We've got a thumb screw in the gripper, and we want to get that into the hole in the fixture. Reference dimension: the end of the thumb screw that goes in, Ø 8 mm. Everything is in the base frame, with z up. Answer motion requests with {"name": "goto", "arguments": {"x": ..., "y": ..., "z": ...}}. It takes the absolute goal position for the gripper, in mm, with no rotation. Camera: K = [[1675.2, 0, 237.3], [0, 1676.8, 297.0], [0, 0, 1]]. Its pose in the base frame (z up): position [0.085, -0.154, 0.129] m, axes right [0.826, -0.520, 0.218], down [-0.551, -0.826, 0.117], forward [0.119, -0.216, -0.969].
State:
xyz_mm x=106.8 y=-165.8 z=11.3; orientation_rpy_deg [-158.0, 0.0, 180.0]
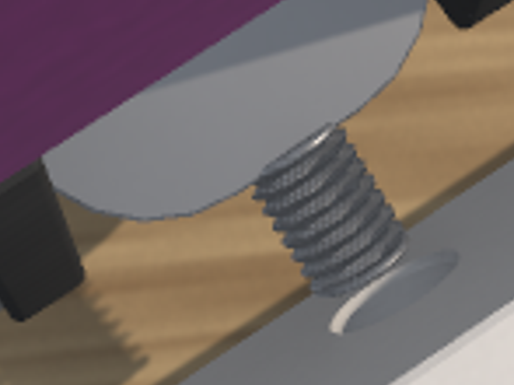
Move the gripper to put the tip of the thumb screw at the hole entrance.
{"name": "goto", "arguments": {"x": 107.5, "y": -168.0, "z": 12.9}}
